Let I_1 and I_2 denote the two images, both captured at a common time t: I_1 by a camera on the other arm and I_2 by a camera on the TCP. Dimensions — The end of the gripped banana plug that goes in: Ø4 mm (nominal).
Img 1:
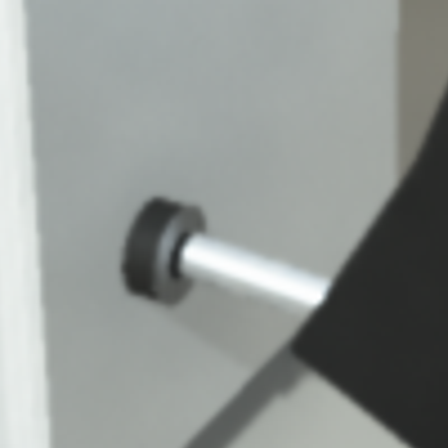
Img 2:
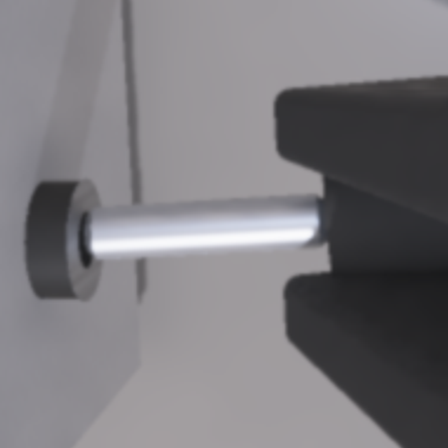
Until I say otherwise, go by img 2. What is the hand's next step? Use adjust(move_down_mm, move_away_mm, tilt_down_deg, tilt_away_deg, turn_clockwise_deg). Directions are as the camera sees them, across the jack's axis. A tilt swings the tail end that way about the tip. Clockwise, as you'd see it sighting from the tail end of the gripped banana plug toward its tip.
adjust(0.5, 0.2, 4, -6, 0)

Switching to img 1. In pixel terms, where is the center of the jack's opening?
(180, 255)

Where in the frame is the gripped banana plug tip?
(186, 252)

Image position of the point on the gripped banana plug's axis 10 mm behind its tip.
(287, 288)

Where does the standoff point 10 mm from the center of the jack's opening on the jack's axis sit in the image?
(279, 283)

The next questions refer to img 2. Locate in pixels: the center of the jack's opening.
(86, 239)

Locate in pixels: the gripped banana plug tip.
(89, 233)

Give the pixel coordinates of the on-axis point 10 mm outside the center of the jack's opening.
(214, 240)

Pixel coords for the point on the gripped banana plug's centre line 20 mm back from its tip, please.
(354, 218)

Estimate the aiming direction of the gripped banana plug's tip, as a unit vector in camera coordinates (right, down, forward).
[-0.98, 0.09, 0.18]

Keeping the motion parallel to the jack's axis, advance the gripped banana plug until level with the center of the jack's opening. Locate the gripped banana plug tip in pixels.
(85, 233)

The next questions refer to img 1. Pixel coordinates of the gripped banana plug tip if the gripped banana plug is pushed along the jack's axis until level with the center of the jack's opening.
(183, 252)
